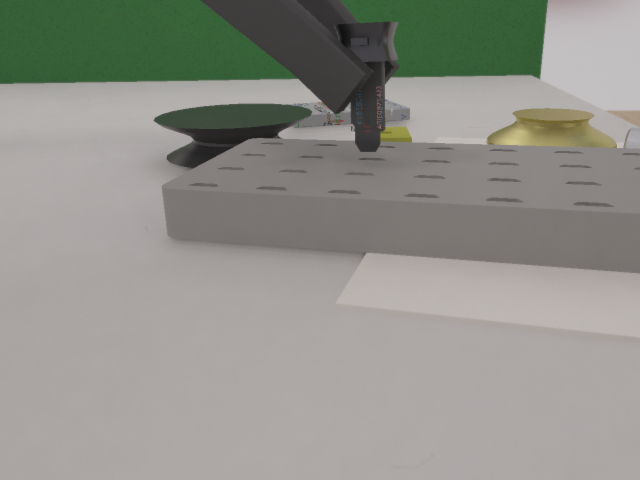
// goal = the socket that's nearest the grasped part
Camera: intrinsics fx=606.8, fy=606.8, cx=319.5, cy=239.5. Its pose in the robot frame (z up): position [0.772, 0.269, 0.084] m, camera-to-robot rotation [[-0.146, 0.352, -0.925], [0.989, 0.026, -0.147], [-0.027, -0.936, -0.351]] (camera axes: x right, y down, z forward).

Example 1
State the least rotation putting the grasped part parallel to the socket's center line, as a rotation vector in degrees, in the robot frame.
[-1, 3, 0]
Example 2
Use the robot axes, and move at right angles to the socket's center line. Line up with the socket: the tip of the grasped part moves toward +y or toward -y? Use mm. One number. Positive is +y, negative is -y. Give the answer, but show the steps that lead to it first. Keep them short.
Move to the right ≈ 1.6 mm, along [-0.07, 1.00, 0.00]
Move away from the viewer ≈ 6.8 mm, along [-1.00, -0.07, 0.00]
y: 1.6 × 1.0 + 6.8 × -0.07 = 1.1 mm
=> 1.1
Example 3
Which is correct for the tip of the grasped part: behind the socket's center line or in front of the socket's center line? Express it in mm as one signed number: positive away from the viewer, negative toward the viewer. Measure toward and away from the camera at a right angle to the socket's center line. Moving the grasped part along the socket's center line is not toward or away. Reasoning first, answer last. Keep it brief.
Tip at (368, 151), socket at (372, 159)
Gap along the axis ≈ 5.0 mm
Pushed straight in, it lands at (368, 162)
Its miss has a component of 3.5 px toward the viewer
Scale that way ≈ 0.51 px/mm
Offset = 3.5 / 0.51 = 6.9 mm
=> -6.9
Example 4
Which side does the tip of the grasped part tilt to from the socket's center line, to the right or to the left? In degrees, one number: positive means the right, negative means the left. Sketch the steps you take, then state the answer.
Tip at (368, 151)
50 mm back along its center line: (366, 32)
If it were straight, that would be at (368, 32)
The difference has a component of 2.4 px to the left
At about 2.41 px/mm, that's 2.4 / 2.41 = 1.0 mm
Its upper end leans asin(1.0 / 50) = 1° that way, so its tip points to the right
=> 1
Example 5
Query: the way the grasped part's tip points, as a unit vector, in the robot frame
[0.04, 0.02, -1.00]
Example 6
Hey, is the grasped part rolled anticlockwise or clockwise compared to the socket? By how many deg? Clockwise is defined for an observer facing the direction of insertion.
4° clockwise
